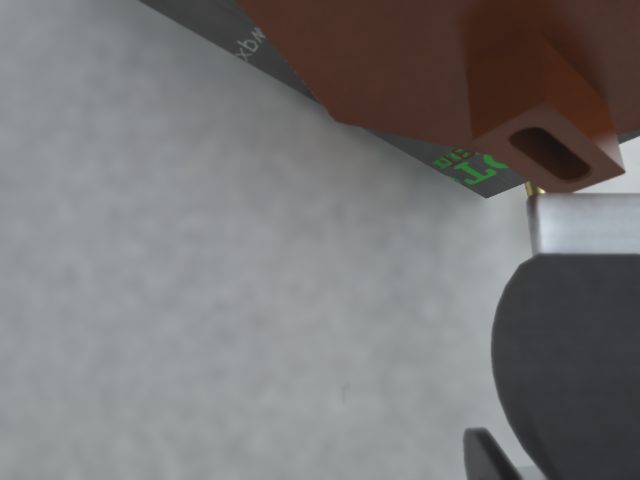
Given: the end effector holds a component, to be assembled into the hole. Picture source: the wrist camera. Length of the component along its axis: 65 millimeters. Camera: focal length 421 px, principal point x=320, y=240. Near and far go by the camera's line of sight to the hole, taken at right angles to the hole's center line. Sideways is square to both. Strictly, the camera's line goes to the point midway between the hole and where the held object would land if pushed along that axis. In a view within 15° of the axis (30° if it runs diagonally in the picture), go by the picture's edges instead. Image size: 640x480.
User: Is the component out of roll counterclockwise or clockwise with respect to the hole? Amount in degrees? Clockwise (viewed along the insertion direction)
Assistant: 39° counterclockwise

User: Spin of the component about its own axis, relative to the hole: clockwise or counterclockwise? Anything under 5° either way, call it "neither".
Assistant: counterclockwise

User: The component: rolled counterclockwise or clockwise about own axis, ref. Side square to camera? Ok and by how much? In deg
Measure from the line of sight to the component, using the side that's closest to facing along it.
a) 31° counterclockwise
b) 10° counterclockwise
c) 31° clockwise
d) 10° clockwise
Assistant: c

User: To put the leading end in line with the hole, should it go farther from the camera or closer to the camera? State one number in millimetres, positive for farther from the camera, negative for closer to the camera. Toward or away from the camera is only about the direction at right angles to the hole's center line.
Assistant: 2

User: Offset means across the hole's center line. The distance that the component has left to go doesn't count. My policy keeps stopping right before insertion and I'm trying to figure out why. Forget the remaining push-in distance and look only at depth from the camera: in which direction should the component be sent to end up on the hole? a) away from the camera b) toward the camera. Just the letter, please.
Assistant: a

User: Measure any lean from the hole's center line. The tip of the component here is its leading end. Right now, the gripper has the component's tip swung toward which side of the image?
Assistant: Right

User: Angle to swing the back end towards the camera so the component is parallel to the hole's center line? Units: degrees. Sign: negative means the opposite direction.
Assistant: 7

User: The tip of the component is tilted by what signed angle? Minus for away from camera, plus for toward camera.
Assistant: +7°
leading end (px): x=584, y=196
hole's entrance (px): x=551, y=157
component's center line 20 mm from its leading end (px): x=605, y=319
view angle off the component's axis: 70°
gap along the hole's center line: 10 mm
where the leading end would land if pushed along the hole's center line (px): x=574, y=147
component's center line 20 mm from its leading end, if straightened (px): x=610, y=315
